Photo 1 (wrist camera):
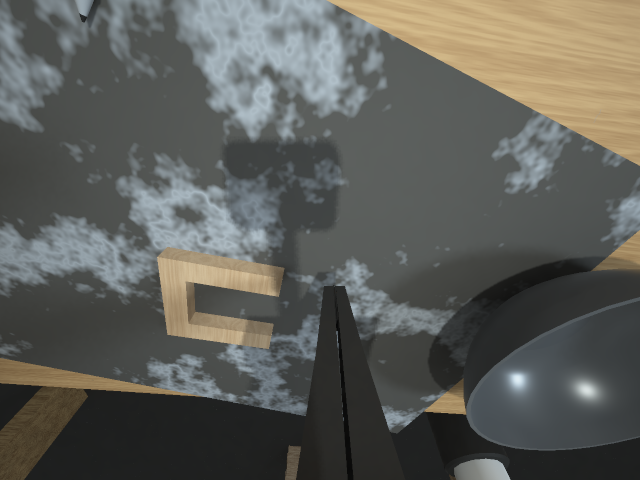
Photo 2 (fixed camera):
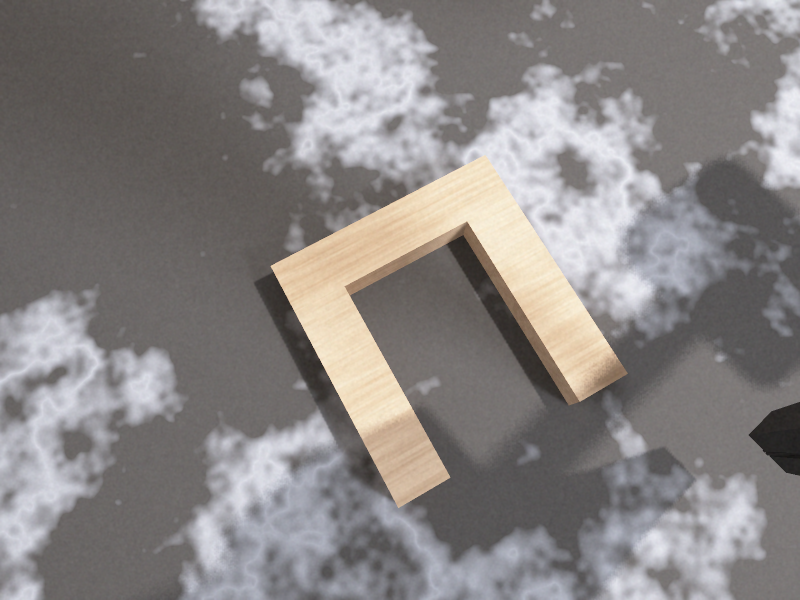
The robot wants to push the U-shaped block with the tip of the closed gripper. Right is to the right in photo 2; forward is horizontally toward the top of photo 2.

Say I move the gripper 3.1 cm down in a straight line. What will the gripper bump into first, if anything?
Nothing
